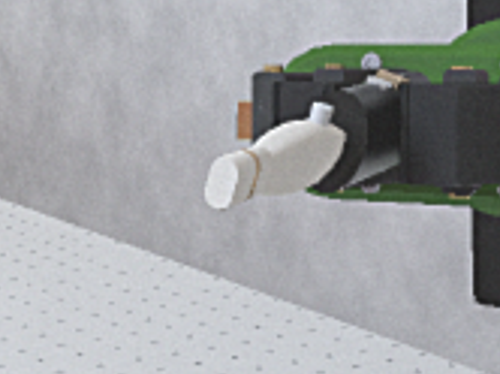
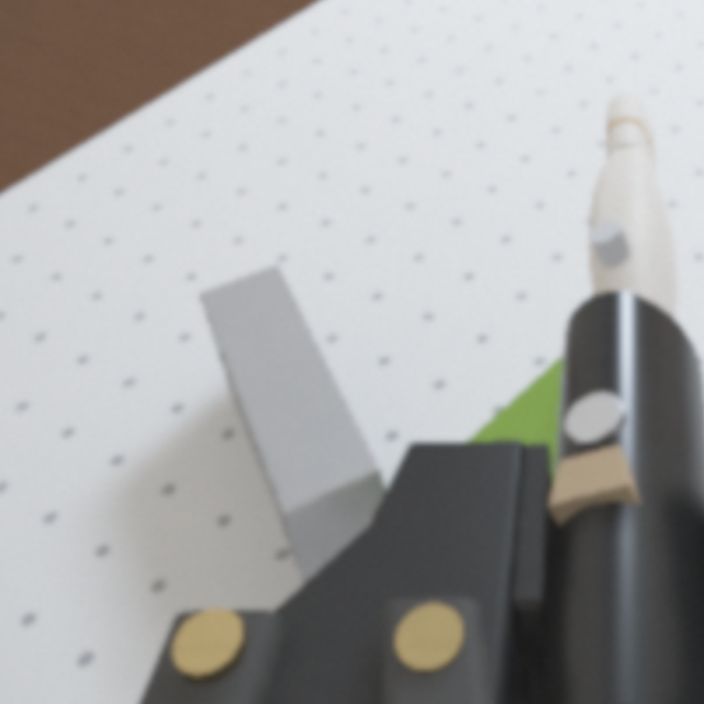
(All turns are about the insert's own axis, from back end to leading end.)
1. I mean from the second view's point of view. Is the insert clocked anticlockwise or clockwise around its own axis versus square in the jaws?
anticlockwise
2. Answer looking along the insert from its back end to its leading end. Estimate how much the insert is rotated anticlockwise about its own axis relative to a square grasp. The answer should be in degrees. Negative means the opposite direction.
19.1
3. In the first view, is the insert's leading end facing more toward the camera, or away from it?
toward
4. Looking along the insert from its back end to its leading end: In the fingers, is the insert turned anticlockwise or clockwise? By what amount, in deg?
anticlockwise, 19.1°
